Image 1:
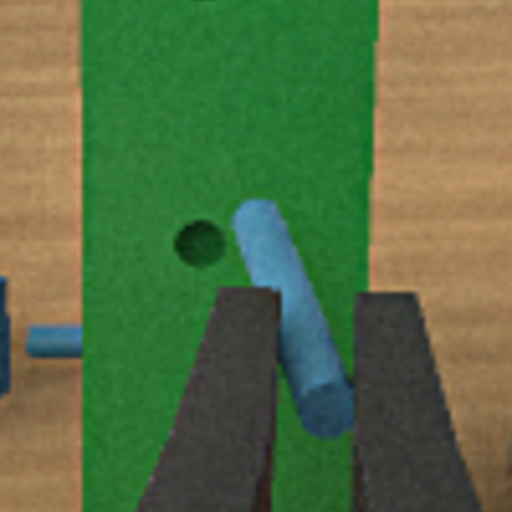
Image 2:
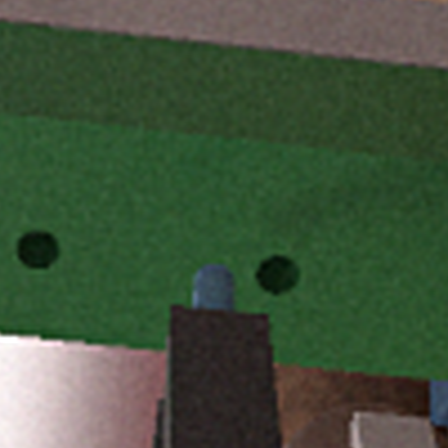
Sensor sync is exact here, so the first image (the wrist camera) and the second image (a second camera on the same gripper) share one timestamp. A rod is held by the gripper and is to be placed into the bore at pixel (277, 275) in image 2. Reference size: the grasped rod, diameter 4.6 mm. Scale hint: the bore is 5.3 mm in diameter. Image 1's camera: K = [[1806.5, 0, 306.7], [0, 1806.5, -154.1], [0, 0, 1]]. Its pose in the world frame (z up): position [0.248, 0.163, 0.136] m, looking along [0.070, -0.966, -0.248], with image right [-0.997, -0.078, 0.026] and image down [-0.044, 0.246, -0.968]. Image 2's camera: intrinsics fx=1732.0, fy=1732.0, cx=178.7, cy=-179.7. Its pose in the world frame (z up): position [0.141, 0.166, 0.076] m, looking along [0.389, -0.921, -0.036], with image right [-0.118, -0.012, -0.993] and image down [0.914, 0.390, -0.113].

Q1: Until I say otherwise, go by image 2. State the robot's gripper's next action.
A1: Swing the rod's back end 9 deg further from the camera, pivoting on its tip. Shift the rod 7.3 mm to the right and 6.9 mm further from the camera. Then guide it straight in.
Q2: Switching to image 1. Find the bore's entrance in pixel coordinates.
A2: (200, 244)
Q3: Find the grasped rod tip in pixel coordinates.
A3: (256, 221)
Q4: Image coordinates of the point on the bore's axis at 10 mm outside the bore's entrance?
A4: (198, 292)
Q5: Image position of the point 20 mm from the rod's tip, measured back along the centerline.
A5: (293, 317)
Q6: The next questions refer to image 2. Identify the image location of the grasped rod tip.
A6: (214, 282)
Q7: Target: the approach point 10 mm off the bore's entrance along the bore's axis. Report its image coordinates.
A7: (282, 322)
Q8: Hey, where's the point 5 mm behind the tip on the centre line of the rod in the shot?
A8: (214, 301)
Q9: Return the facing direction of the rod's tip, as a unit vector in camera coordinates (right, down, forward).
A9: [0.03, -0.14, 0.99]
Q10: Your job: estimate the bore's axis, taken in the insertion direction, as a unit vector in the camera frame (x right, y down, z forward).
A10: [0.00, -0.28, 0.96]
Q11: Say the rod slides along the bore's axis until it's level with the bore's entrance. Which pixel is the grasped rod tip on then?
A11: (212, 227)
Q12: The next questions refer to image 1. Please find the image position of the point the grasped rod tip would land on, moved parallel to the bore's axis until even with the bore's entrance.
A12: (255, 166)
